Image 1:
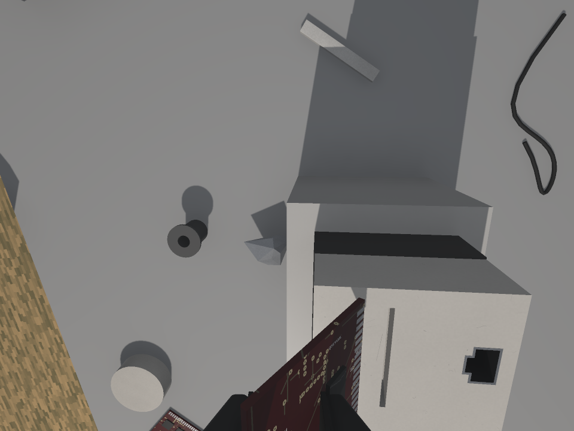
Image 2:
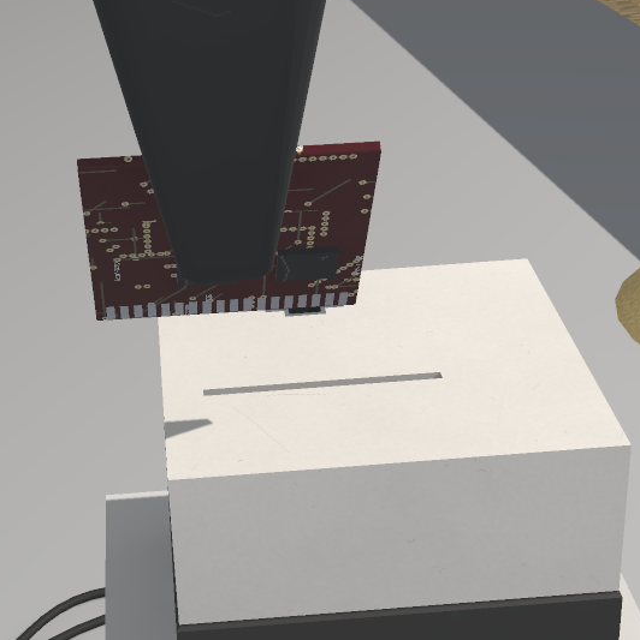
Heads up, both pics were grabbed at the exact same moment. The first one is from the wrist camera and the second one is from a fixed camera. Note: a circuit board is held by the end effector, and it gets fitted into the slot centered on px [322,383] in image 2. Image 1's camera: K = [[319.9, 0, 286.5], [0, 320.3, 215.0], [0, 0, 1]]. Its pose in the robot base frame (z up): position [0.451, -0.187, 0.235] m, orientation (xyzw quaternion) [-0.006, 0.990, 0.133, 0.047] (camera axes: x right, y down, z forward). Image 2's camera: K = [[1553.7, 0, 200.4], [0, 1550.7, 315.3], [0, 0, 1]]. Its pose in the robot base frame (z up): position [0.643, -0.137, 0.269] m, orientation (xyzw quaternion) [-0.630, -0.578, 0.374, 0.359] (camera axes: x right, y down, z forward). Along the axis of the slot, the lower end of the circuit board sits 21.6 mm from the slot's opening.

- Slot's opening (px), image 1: [386, 359]
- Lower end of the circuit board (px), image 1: [357, 364]
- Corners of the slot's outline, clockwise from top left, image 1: [388, 307], [395, 308], [385, 407], [379, 406]
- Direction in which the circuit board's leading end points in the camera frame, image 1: [0.63, -0.22, 0.75]
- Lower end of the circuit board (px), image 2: [226, 308]
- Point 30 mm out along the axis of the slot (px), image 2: [318, 214]
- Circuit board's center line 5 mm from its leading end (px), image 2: [226, 291]
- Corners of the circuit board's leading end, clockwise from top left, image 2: [96, 311], [353, 295], [355, 305], [97, 321]
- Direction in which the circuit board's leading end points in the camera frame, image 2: [0.00, 0.49, 0.87]
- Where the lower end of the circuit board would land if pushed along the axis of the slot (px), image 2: [232, 432]
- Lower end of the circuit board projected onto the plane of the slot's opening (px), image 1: [350, 316]
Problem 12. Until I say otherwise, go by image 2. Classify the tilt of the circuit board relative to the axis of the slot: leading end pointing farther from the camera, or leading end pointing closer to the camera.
Farther
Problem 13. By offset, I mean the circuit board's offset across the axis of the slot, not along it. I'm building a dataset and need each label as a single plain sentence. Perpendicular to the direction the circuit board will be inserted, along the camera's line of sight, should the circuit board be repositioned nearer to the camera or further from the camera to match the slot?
It should be repositioned further from the camera.
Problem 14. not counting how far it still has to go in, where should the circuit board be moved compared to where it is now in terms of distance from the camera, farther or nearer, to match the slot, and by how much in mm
farther, 14 mm
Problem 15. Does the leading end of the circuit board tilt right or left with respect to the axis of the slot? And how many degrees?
3° left
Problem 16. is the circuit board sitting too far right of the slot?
no
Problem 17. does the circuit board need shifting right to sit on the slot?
yes
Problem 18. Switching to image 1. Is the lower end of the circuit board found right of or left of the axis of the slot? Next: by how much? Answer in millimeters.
8 mm left
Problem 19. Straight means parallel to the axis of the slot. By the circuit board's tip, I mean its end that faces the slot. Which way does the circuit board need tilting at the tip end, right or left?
Left
